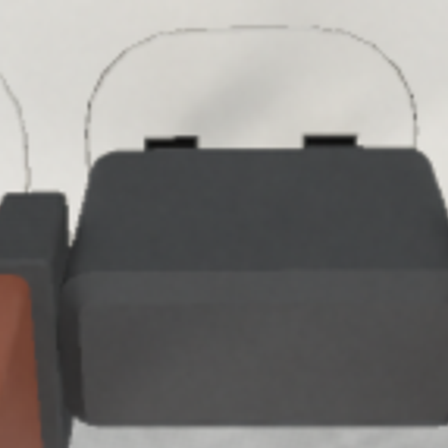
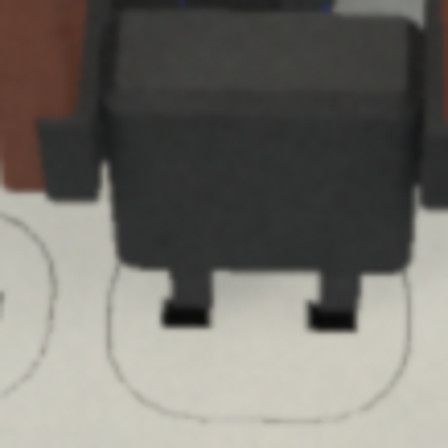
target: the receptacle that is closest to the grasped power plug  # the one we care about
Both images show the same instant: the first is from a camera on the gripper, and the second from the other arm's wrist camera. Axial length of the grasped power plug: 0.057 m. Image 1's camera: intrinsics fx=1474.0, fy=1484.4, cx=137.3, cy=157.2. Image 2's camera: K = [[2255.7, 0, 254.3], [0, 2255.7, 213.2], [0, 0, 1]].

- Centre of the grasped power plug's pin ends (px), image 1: x=258, y=159
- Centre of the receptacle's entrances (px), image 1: x=250, y=153
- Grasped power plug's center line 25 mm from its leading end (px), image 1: x=261, y=234
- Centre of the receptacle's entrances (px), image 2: x=258, y=314
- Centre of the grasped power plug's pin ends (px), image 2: x=266, y=299
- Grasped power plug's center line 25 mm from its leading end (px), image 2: x=264, y=198
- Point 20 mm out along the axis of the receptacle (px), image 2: x=257, y=242
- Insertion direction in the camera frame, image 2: [0.01, 0.56, 0.83]
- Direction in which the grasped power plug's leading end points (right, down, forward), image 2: [0.01, 0.61, 0.80]
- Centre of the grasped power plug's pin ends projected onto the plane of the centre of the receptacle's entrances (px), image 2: x=266, y=311
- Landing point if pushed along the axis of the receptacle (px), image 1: x=258, y=149
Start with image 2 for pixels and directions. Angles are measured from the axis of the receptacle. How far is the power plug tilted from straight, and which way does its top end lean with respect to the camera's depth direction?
3 degrees, top end away from the camera
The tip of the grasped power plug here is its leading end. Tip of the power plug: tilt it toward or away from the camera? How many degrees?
Away, 3°
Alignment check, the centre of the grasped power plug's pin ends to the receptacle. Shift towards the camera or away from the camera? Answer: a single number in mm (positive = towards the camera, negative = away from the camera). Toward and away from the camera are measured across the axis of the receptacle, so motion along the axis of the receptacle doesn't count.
1
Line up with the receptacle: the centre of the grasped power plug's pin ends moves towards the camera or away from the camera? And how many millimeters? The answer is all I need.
1 mm towards
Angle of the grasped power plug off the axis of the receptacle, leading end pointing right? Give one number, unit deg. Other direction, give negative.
0
